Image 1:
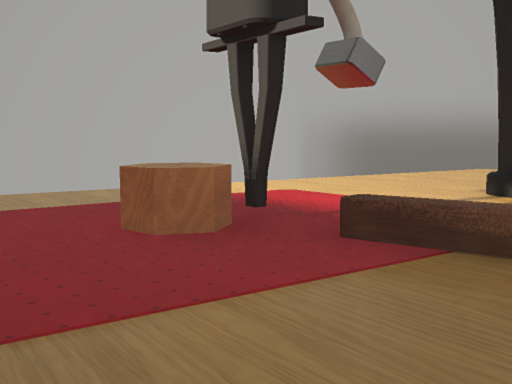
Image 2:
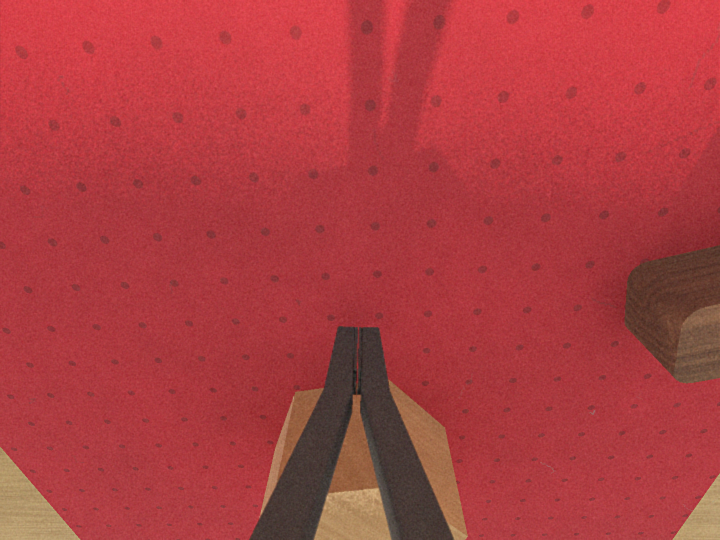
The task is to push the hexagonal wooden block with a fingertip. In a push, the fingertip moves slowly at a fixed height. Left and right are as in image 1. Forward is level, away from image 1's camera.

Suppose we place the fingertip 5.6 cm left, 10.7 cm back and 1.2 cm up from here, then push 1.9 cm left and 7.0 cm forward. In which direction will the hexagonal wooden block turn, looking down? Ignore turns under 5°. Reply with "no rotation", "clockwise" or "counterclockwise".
clockwise
